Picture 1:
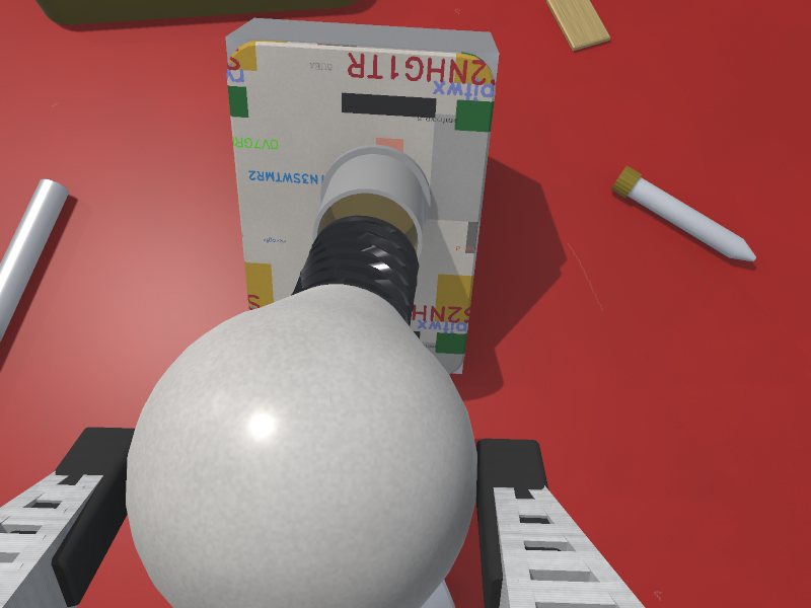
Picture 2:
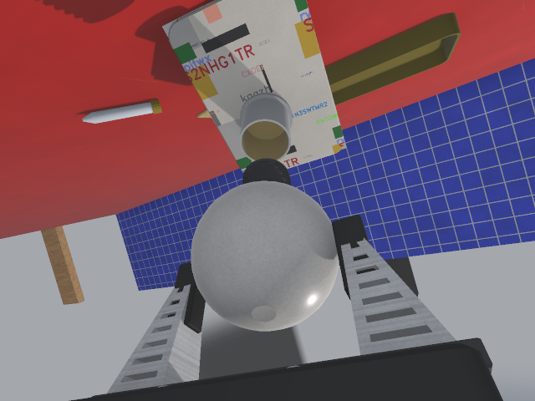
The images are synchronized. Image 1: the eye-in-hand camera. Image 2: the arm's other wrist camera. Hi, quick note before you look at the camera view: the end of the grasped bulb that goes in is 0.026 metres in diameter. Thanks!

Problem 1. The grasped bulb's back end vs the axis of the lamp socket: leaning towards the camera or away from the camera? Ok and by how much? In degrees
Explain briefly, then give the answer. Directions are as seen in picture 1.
Leading end at [365, 259]
50 mm back along its center line: [320, 426]
If it were straight, that would be at [338, 398]
The difference has a component of 33.2 px away from the camera
At about 4.38 px/mm, that's 33.2 / 4.38 = 7.6 mm
Its back end leans asin(7.6 / 50) = 9° that way, so its leading end points towards the camera
Answer: 9 degrees away

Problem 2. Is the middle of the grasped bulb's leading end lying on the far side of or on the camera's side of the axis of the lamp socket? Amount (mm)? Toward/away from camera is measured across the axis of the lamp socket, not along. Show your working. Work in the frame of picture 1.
Picture 1: leading end at [365, 259], lamp socket at [367, 240]
Picture 2: leading end at [266, 178], lamp socket at [265, 142]
Let g be the gap along the axis, d the offset away from picture 1's camera, and s the offset to the right in picture 1
s ≈ 0.4 mm
In picture 1 it looks 4.4 mm out along the axis: 0.45 g + 0.89 d = 4.4
In picture 2 it looks 18.9 mm out along the axis: 0.53 g - 0.82 d + 0.22 s = 18.9
Solving: g = 24.2 mm, d = -7.3 mm
Answer: 7.3 mm to the camera's side
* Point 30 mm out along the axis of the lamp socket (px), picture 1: [356, 298]
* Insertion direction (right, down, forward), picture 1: [0.03, -0.53, 0.85]
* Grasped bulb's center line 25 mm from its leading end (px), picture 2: [266, 204]
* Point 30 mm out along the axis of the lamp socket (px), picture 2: [263, 174]
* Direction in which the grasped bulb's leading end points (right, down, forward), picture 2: [0.01, -0.55, 0.83]
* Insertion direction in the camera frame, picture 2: [0.02, -0.68, 0.73]
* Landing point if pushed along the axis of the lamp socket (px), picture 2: [267, 153]
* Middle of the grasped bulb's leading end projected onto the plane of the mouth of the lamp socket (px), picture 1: [373, 216]

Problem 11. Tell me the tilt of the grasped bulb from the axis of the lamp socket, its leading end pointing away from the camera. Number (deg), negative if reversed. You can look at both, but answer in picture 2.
9

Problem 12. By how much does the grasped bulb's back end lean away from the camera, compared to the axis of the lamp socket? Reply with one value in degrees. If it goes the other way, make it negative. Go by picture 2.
-9
